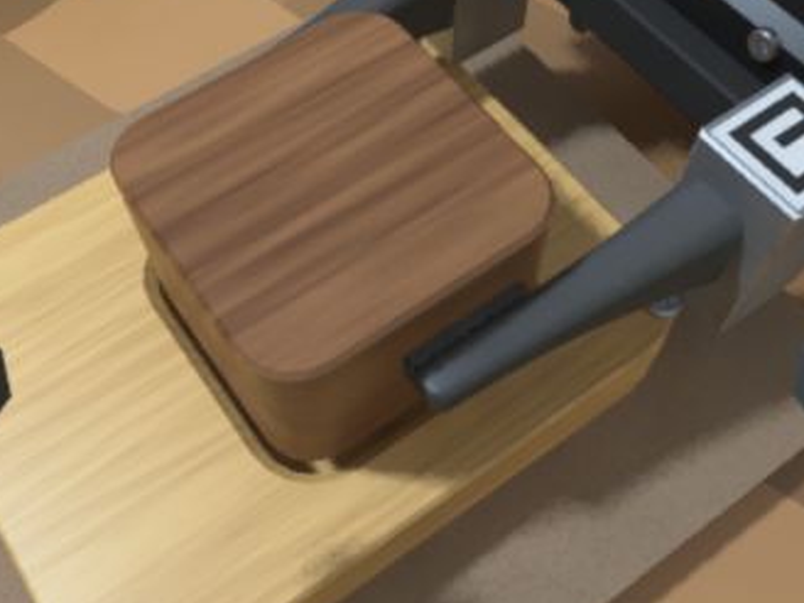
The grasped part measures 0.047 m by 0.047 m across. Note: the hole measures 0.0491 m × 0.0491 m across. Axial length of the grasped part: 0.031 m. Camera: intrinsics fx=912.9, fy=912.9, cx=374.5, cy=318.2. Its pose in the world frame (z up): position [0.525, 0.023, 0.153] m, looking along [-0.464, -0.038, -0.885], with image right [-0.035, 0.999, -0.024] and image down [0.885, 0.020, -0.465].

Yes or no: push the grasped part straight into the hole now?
Yes. It's lined up and straight, so slide it straight in.

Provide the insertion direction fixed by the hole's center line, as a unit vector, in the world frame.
[0.00, 0.00, -1.00]

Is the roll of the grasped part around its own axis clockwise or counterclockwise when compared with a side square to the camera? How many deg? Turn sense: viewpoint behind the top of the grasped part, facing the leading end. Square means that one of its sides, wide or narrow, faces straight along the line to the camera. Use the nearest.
counterclockwise, 28°
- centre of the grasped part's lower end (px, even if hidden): (341, 287)
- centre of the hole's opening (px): (341, 287)
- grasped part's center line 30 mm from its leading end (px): (328, 175)
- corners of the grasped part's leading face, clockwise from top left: (150, 260), (375, 131), (540, 315), (299, 477)
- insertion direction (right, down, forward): [0.02, 0.46, 0.89]

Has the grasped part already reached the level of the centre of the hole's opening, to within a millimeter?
yes
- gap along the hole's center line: 0.3 mm
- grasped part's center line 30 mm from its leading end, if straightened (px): (328, 174)
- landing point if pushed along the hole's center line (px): (341, 288)
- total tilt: 0°
